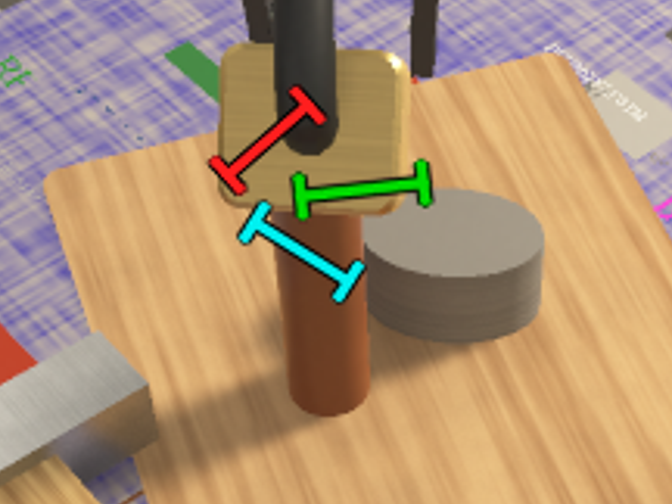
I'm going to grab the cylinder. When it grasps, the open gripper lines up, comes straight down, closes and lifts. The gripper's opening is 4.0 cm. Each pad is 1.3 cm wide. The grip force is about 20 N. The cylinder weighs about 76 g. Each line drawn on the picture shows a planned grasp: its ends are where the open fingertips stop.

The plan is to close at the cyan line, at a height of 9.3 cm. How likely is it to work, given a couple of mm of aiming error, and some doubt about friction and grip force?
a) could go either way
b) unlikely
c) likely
b
